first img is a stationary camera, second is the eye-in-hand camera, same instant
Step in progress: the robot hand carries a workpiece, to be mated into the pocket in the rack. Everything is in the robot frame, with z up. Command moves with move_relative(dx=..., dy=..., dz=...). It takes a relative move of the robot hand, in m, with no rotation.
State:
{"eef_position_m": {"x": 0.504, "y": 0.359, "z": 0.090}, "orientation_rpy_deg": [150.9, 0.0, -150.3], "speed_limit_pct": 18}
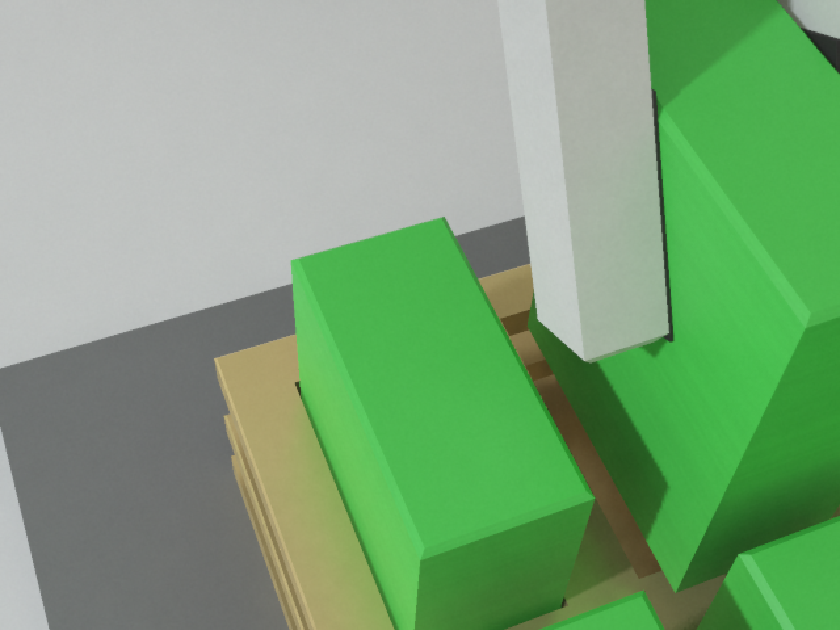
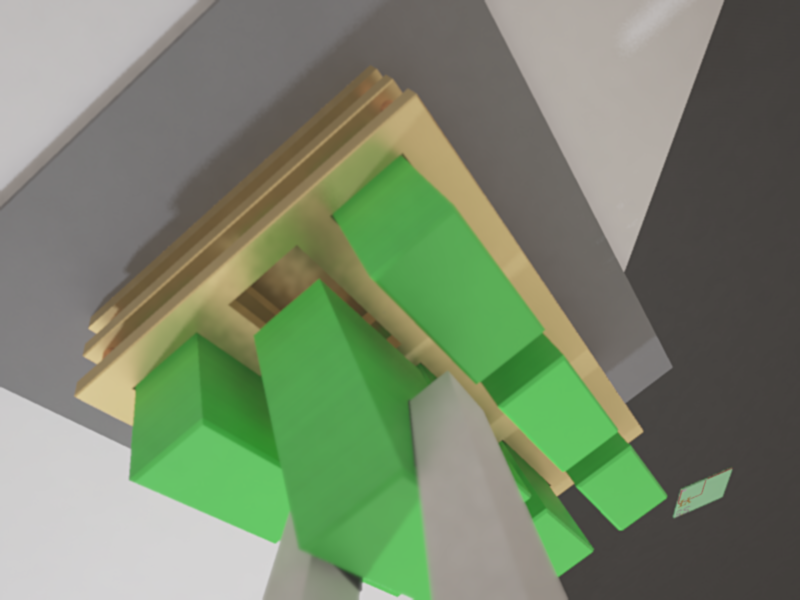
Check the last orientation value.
[150.9, 0.0, -150.3]
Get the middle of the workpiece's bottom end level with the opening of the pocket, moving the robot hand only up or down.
move_relative(dx=0.000, dy=0.000, dz=-0.007)
